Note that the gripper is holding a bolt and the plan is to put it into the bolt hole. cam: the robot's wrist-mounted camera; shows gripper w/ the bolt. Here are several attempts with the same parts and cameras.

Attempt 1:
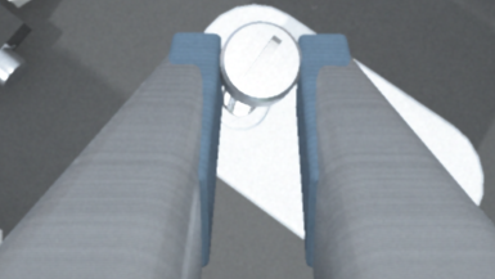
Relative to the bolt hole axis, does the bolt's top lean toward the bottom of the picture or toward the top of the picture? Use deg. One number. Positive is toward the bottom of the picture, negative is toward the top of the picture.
0.5

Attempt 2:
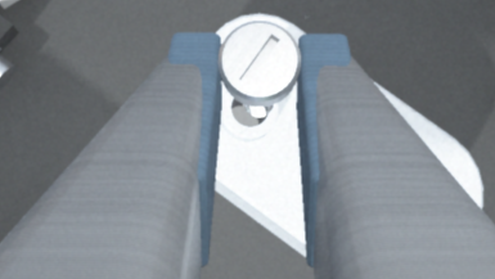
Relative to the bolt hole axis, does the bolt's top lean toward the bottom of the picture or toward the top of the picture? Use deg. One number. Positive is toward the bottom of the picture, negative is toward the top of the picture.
0.3

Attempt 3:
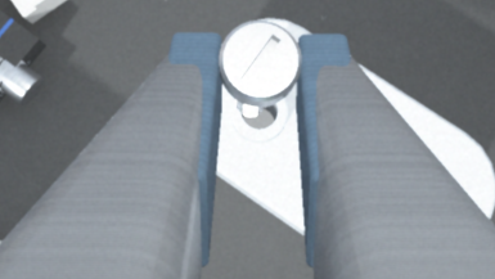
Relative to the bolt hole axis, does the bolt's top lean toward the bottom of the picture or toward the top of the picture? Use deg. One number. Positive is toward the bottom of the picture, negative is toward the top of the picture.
0.0

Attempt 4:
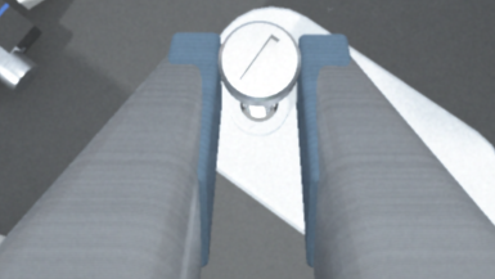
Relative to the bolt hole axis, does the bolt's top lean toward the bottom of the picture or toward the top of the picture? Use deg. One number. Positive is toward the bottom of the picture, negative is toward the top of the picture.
0.0

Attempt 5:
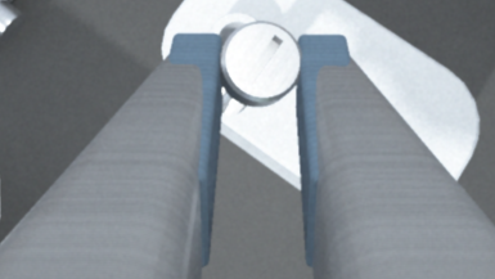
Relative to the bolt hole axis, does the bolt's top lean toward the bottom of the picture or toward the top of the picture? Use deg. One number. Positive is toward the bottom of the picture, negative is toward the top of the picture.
0.4

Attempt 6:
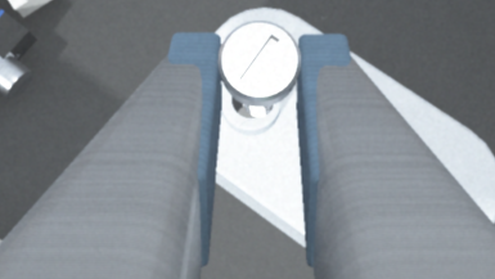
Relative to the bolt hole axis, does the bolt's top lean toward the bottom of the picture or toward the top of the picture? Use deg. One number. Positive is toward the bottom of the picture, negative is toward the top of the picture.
3.7

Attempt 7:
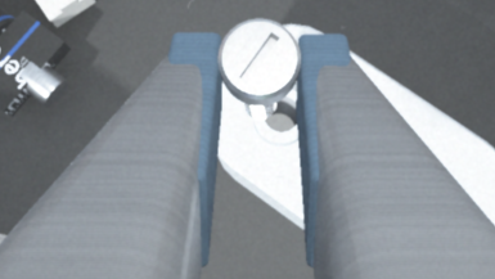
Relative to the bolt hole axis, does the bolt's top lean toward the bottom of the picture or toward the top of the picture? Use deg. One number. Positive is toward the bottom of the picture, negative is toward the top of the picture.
0.4

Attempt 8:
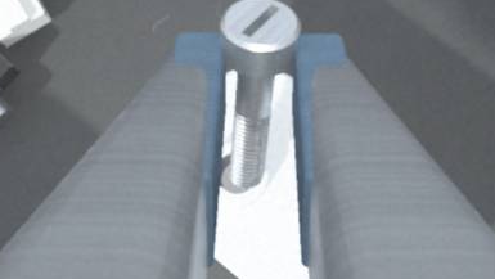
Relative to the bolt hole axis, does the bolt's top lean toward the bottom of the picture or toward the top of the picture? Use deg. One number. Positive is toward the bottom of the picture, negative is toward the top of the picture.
-33.2
